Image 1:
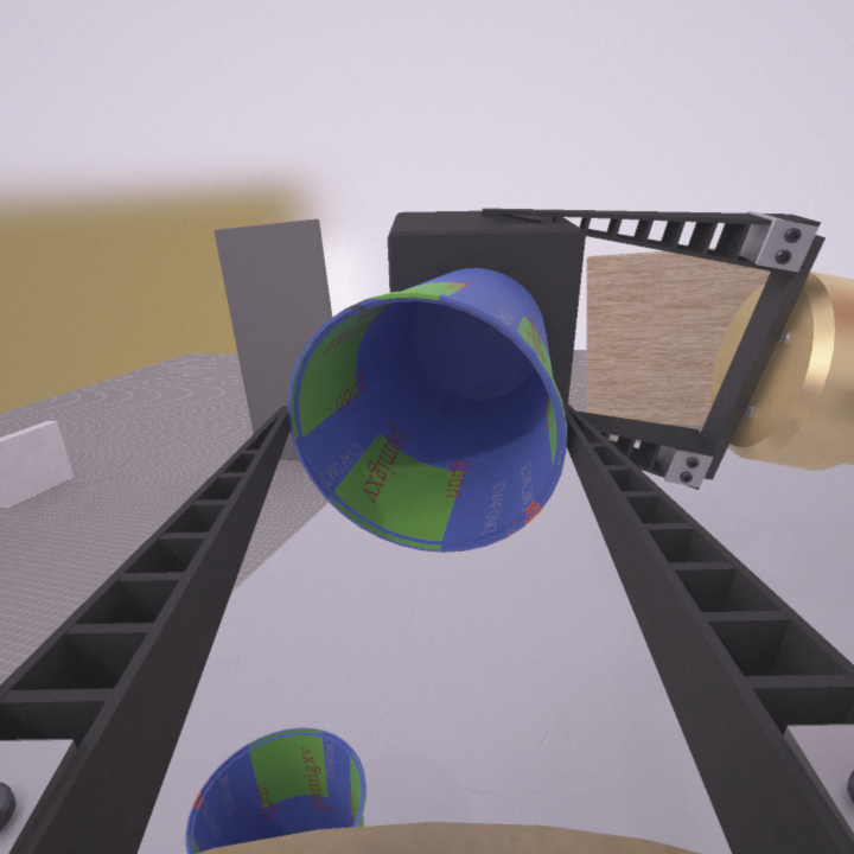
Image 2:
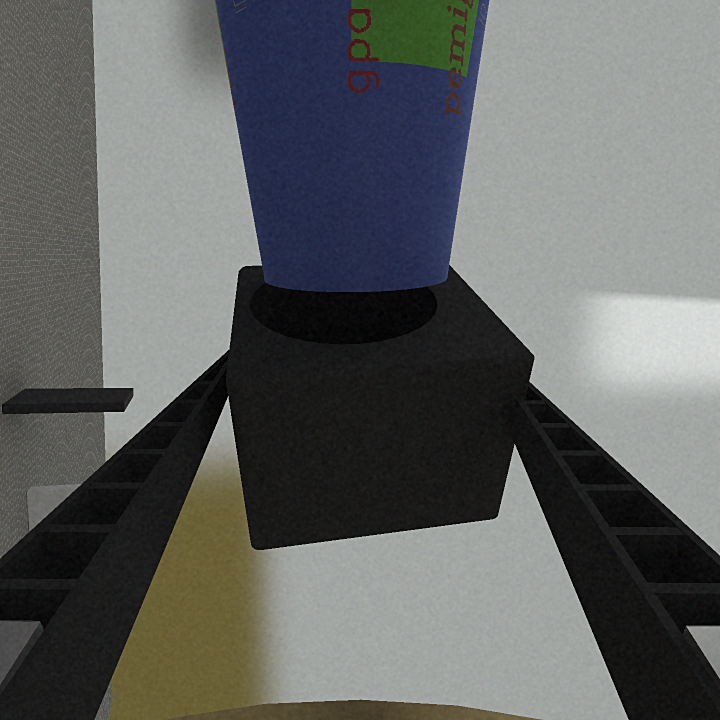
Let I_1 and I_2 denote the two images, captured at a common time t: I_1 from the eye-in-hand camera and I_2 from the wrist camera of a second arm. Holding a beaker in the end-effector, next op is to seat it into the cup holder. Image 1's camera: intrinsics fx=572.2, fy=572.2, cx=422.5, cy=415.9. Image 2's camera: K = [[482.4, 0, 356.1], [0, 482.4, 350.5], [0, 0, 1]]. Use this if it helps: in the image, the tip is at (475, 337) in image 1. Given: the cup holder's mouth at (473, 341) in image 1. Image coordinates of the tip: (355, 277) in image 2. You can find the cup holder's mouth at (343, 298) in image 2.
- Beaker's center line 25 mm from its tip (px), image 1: (463, 358)
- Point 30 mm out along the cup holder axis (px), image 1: (479, 368)
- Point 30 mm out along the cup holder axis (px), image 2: (343, 199)
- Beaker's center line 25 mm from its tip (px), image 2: (354, 190)
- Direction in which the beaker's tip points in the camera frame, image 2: [0.01, 0.96, 0.28]
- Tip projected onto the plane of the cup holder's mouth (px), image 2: (355, 297)
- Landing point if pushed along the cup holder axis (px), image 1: (474, 332)
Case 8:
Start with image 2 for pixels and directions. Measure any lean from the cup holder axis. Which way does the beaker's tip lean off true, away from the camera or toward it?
Toward
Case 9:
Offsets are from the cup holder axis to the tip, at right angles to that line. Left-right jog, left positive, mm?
3.6 mm
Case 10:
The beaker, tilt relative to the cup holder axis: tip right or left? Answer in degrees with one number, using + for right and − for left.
1
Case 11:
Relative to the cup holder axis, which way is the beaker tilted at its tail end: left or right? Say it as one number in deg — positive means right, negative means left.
-1
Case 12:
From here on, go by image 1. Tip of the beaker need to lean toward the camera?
Yes
